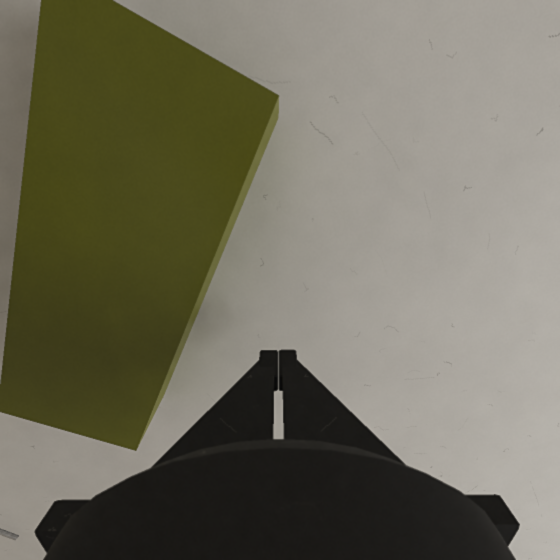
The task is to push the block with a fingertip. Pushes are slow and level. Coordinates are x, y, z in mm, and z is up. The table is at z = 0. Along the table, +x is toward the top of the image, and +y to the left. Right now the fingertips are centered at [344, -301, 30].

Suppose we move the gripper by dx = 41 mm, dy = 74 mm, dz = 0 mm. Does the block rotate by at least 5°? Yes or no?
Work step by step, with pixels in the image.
The push goes from [278, 356] to [78, 267].
In the image, it goes mostly left.
The center of mass is at [130, 272]. Projected to the push's height, it's at [113, 284].
The push's line passes through the center of mass.
Pushing left, through the center of mass, slides it with almost no turn.
Answer: No

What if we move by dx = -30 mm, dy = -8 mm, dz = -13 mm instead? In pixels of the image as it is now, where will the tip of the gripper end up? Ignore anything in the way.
[292, 385]

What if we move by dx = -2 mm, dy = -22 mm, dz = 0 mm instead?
[328, 359]

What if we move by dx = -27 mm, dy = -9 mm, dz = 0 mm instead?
[298, 402]
